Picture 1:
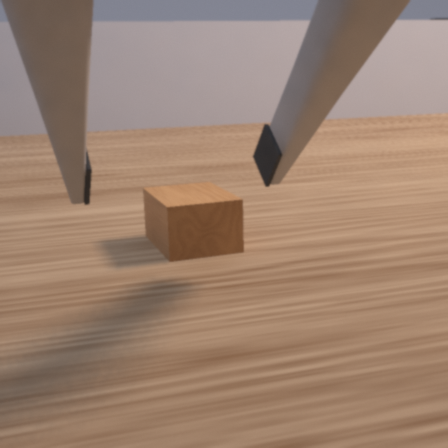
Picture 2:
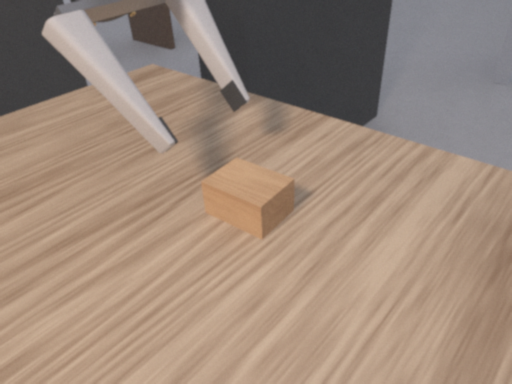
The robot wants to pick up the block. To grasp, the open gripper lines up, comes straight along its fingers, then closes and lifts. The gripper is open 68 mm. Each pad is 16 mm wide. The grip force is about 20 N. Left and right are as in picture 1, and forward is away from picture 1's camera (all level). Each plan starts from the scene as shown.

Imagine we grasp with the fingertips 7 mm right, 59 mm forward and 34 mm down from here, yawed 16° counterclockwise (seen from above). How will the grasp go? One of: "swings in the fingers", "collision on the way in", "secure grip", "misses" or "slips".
secure grip

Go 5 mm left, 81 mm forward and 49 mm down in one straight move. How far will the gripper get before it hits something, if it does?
About 70 mm

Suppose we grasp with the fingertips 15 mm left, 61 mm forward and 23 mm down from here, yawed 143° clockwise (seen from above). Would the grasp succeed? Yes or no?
No
